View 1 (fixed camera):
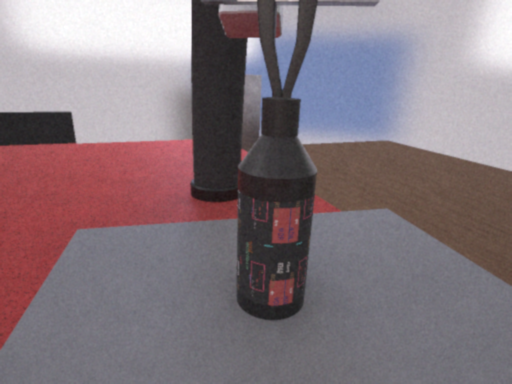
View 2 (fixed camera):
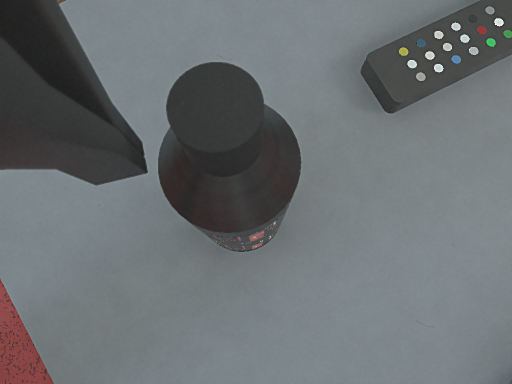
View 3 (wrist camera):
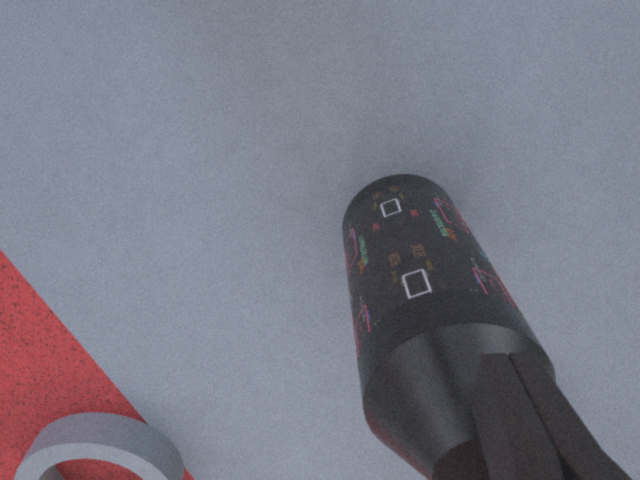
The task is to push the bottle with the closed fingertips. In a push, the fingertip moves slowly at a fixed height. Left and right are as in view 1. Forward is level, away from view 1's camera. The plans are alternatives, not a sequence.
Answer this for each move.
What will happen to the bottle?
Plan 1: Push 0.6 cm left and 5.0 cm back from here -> It starts to tip over.
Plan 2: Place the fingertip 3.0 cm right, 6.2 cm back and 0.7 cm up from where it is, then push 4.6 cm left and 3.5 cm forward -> It starts to tip over.
